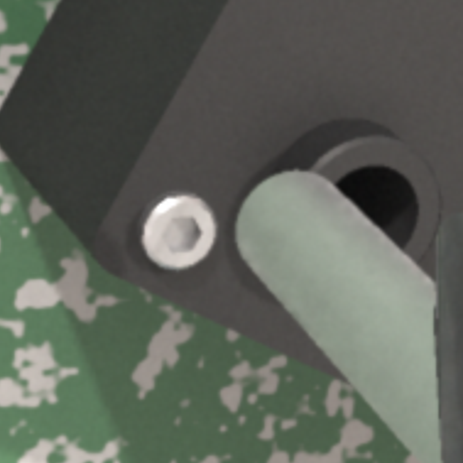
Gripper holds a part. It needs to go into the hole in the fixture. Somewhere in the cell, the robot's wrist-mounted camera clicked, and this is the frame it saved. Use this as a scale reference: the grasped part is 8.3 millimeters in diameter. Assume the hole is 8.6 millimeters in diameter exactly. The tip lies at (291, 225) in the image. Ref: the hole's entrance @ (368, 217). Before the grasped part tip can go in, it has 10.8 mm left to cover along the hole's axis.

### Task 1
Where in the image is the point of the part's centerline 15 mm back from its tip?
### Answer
(369, 307)
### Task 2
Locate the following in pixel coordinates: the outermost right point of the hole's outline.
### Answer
(418, 209)
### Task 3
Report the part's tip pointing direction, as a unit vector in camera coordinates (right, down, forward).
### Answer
[-0.40, -0.39, 0.83]
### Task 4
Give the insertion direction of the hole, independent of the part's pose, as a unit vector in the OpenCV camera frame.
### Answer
[-0.42, -0.34, 0.84]
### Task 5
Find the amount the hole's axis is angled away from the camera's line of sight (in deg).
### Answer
29.8
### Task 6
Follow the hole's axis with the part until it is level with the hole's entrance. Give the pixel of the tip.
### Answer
(240, 180)
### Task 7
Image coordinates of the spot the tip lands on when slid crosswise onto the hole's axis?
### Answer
(425, 262)
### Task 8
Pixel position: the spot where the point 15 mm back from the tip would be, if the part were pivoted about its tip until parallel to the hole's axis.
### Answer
(372, 297)
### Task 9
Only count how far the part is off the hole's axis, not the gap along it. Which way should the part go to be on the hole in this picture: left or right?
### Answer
right
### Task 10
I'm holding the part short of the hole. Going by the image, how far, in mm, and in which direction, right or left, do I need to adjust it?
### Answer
10.5 mm, right
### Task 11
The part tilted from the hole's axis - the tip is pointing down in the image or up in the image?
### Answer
Up
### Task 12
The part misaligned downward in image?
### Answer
No
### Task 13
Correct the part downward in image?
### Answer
Yes
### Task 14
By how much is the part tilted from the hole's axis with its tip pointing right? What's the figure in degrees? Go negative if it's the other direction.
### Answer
1.0
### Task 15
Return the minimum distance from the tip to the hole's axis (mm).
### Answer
11.4
